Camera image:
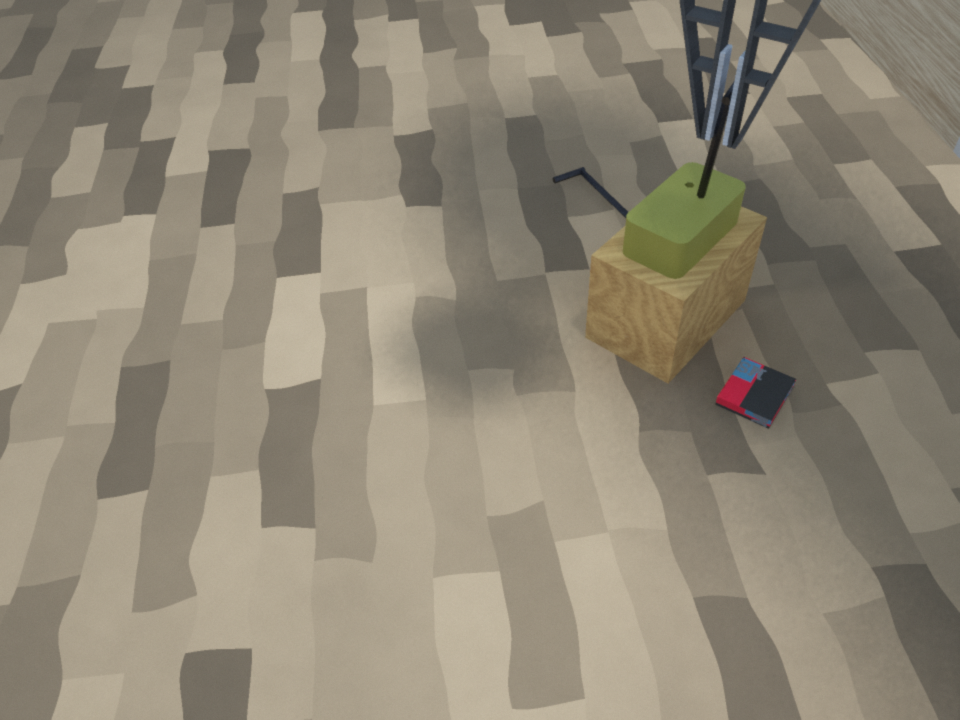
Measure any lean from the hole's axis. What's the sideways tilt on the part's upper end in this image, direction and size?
Right, 3°
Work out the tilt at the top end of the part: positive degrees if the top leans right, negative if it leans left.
+3°
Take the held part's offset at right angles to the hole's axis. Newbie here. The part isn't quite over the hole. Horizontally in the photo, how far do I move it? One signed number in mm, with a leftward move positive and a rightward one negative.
+5.5 mm
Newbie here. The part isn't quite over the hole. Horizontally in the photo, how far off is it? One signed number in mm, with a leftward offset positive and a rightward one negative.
-5.5 mm
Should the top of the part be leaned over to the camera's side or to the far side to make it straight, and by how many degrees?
To the far side, 11 degrees.
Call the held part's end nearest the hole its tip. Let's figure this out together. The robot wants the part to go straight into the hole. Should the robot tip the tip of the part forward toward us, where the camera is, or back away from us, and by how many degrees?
Forward toward us, 11 degrees.
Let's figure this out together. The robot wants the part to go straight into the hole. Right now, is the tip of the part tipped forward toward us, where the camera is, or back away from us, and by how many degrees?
Back away from us, 11 degrees.
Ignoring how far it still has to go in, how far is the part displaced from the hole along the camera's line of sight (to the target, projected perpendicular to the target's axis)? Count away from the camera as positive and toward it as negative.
-8.8 mm
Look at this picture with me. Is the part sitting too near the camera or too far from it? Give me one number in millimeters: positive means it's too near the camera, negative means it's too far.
+8.8 mm
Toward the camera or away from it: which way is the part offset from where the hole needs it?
Toward
